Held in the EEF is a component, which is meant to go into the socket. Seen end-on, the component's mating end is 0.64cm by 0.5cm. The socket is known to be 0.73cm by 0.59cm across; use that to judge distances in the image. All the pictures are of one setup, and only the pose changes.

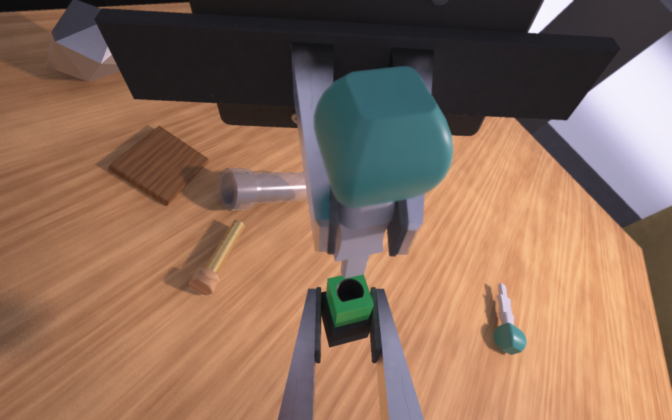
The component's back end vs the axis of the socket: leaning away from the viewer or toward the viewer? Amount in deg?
0°
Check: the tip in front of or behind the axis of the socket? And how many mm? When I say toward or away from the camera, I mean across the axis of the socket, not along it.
behind, 1.1 mm
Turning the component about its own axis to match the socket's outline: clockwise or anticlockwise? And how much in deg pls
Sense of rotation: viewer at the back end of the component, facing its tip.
anticlockwise, 1°
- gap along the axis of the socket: 11.4 mm

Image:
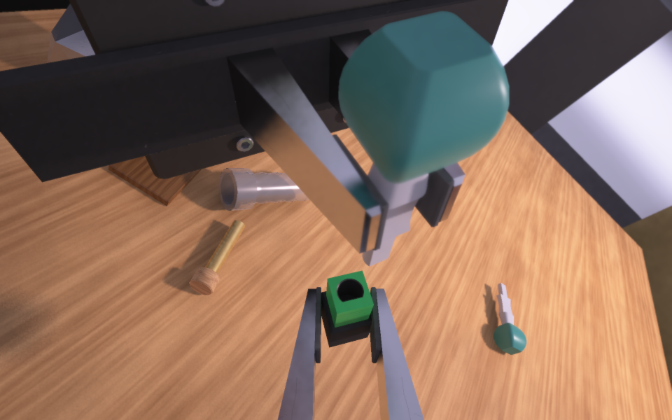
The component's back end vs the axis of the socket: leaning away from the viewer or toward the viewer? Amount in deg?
toward, 1°
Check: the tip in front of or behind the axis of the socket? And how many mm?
behind, 2.6 mm
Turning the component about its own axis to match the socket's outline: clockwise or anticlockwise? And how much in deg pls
clockwise, 10°
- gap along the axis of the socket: 19.3 mm

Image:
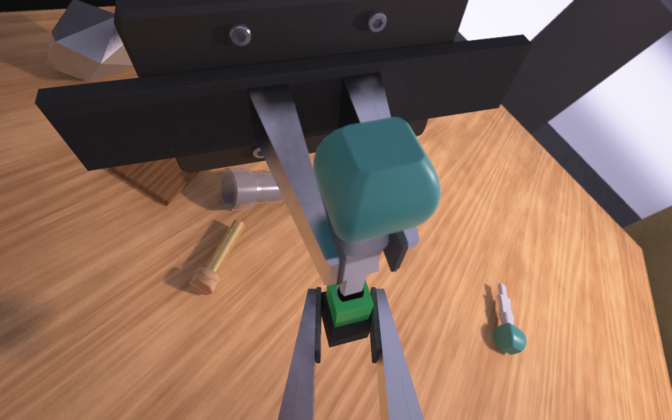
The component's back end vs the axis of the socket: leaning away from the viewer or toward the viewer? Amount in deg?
0°
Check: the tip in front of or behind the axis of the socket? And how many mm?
in front, 0.3 mm
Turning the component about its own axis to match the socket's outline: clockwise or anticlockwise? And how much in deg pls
clockwise, 2°
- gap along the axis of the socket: 3.2 mm

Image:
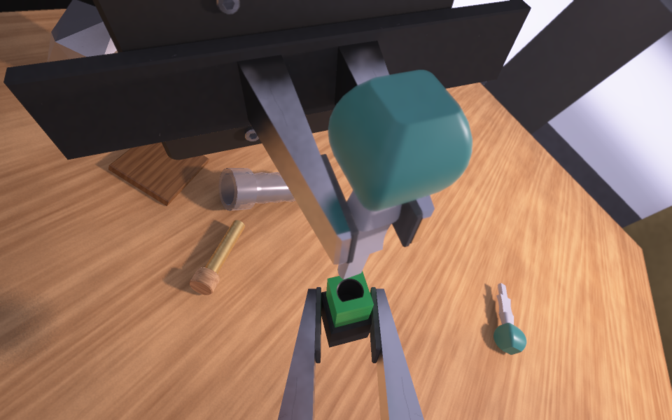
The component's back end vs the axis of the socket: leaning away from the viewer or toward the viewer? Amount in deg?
away, 1°
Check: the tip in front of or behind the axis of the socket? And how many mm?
behind, 1.2 mm
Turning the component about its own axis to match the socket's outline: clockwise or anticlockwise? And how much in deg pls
clockwise, 9°
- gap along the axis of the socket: 10.7 mm

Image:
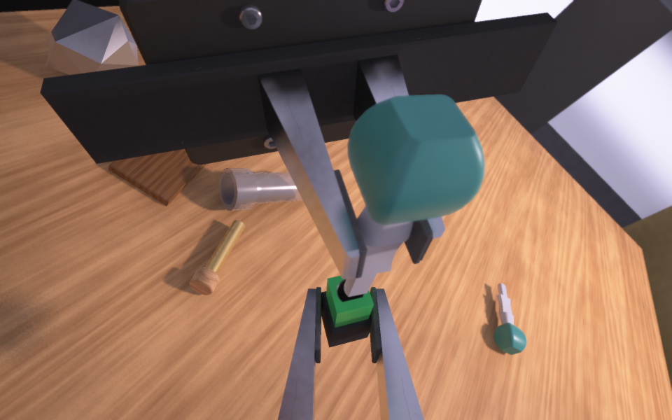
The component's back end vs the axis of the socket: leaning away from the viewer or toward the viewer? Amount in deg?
away, 5°
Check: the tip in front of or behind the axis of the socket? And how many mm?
in front, 2.2 mm
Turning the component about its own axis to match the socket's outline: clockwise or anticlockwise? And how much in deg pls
0°
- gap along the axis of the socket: 7.8 mm

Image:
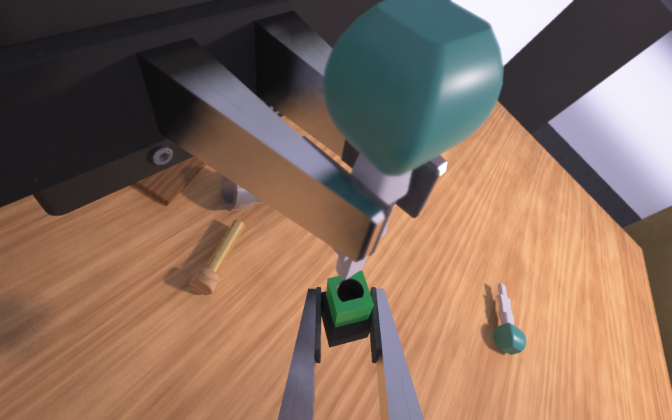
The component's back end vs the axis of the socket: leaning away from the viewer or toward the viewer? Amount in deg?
away, 5°
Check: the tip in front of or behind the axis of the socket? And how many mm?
in front, 3.8 mm
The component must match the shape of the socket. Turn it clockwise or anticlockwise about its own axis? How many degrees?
clockwise, 23°
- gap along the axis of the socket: 22.3 mm

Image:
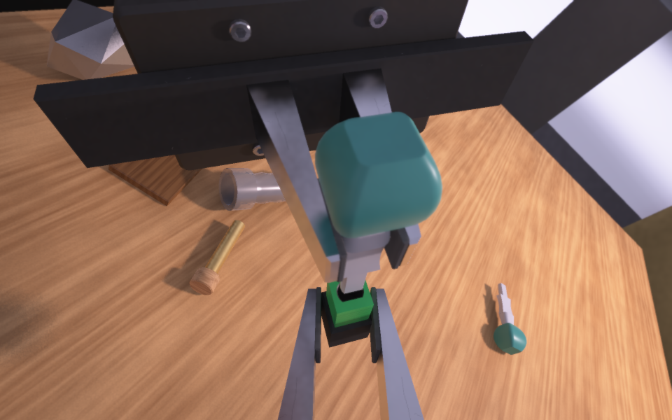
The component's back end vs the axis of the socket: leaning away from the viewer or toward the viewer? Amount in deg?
0°
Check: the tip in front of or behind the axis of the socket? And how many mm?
0.0 mm
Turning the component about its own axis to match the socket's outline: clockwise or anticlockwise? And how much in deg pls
0°
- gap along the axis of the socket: 4.1 mm

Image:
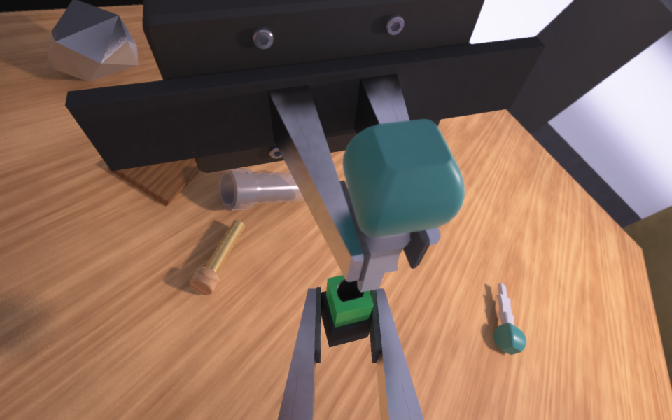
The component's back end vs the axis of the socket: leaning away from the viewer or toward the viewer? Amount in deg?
0°
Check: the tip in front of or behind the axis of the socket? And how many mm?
behind, 2.6 mm
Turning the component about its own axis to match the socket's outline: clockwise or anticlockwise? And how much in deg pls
anticlockwise, 4°
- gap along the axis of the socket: 1.8 mm
